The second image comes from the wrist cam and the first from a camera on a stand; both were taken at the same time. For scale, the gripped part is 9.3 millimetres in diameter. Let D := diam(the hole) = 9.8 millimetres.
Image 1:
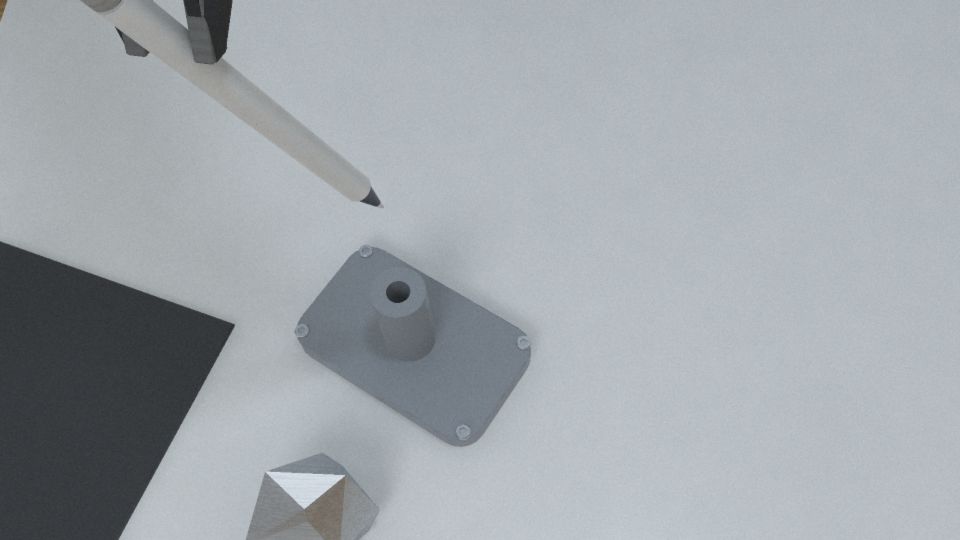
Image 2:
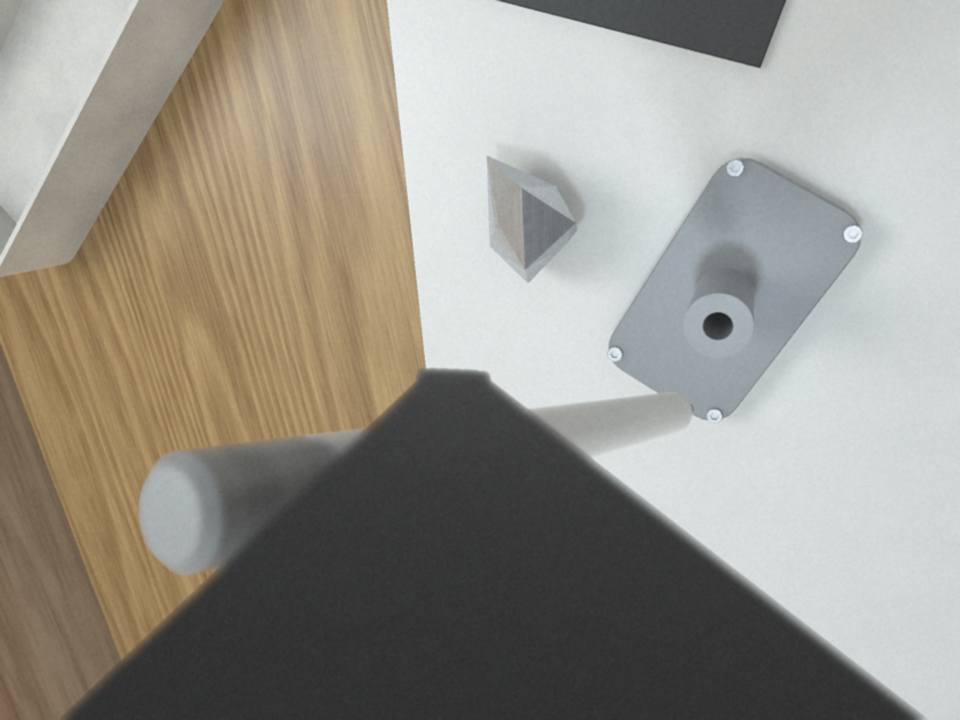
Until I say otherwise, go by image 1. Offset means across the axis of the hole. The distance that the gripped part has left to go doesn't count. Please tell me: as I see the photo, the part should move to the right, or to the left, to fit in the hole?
To the left
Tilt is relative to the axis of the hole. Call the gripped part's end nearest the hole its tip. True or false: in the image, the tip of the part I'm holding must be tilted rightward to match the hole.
False
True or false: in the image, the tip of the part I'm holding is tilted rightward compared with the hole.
True
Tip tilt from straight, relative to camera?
6° away from the camera.
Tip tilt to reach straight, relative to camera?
6° toward the camera.
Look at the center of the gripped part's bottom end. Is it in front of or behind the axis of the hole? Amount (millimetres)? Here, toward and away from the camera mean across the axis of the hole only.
In front, 3.1 mm
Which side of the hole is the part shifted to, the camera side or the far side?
The camera side, 3.1 mm.
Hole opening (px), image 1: [398, 291]
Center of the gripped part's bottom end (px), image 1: [382, 207]
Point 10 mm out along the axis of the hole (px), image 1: [395, 280]
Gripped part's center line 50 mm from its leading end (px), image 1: [307, 149]
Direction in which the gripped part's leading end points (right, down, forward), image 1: [0.33, 0.28, 0.90]
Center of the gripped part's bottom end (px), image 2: [693, 407]
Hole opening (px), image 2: [717, 326]
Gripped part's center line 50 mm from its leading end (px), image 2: [623, 422]
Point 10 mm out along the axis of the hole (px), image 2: [716, 334]
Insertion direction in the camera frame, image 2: [0.35, -0.30, 0.89]
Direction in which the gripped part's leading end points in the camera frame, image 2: [0.52, 0.00, 0.85]
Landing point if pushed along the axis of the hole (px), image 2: [710, 335]
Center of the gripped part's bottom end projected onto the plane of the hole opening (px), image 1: [405, 297]
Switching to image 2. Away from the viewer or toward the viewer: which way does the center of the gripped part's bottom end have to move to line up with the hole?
Toward
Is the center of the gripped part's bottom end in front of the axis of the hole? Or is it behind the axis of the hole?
Behind
